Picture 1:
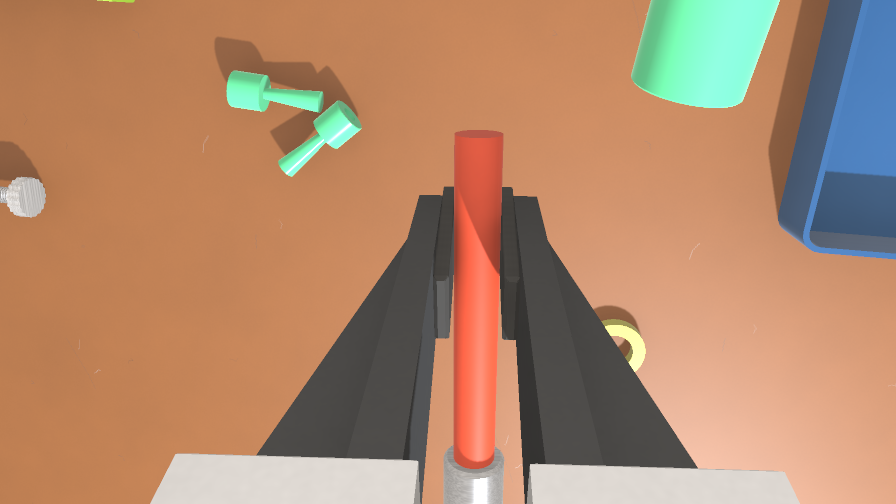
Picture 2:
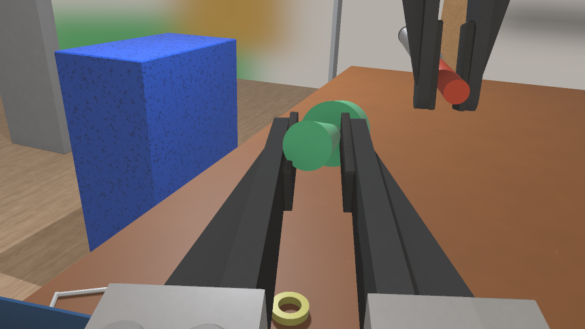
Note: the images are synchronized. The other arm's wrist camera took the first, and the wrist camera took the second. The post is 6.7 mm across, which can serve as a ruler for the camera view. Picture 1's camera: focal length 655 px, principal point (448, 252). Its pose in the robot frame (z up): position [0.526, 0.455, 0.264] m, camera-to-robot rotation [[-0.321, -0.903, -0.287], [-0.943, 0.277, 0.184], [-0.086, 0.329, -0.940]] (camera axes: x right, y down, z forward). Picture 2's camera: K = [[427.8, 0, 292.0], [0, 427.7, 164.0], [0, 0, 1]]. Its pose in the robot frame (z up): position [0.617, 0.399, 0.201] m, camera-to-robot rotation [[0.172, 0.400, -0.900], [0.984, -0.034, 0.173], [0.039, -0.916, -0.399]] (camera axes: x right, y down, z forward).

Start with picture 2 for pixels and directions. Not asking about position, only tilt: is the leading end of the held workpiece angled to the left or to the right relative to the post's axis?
right
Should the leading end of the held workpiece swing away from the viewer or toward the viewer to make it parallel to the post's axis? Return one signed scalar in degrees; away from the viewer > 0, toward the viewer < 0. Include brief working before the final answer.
Leading end at (340, 129)
30 mm back along its center line: (318, 140)
If it were straight, that would be at (333, 173)
The difference has a component of 34.1 px toward the viewer
At about 4.51 px/mm, that's 34.1 / 4.51 = 7.6 mm
Its tail end leans asin(7.6 / 30) = 15° that way, so its leading end points away from the viewer
Final answer: -15
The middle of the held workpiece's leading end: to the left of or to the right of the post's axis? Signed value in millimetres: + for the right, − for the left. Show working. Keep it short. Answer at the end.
Leading end at (340, 129), post at (456, 92)
Gap along the axis ≈ 5.2 mm
Pushed straight on, it lands at (341, 124)
Its miss has a component of 119.1 px to the left
Scale that way ≈ 3.75 px/mm
Offset = 119.1 / 3.75 = 31.8 mm
Final answer: -31.8
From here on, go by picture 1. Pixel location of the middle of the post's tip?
(478, 133)
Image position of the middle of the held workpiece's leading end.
(685, 87)
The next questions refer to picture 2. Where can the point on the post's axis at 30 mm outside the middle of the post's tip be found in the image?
(485, 125)
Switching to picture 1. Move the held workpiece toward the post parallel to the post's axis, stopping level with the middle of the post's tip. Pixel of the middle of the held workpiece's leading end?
(681, 123)
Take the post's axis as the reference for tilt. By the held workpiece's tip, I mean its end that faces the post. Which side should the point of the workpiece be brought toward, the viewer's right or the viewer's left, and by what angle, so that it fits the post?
The viewer's right, 9°
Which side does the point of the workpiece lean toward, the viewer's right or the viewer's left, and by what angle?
The viewer's left, 9°
